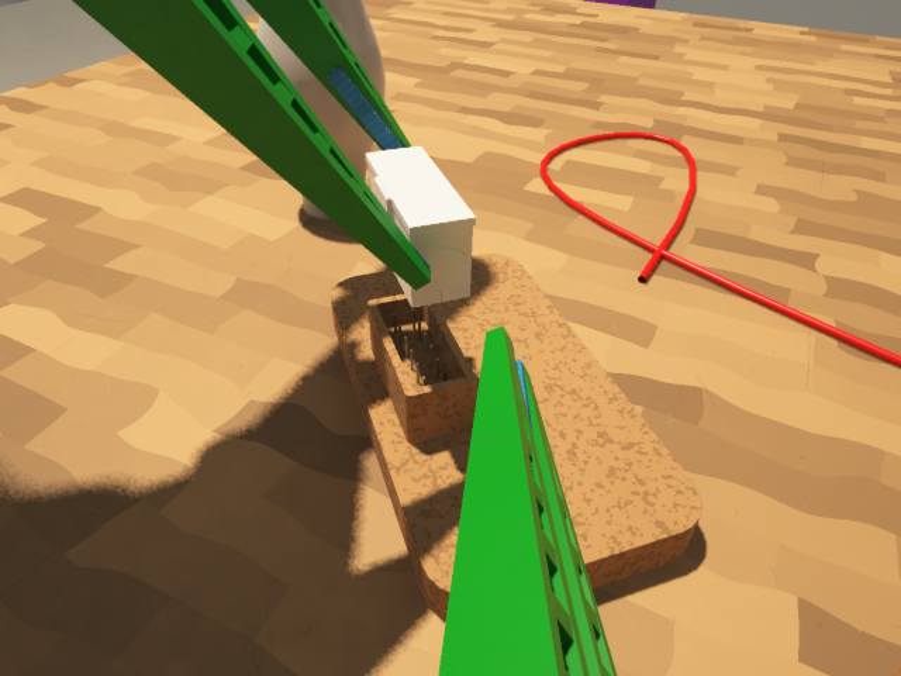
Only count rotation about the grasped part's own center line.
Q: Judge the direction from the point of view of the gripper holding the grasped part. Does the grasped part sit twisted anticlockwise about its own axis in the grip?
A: yes
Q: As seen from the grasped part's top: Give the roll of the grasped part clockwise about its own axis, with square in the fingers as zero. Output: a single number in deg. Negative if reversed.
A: -17
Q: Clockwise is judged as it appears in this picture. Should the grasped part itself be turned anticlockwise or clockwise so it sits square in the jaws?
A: clockwise
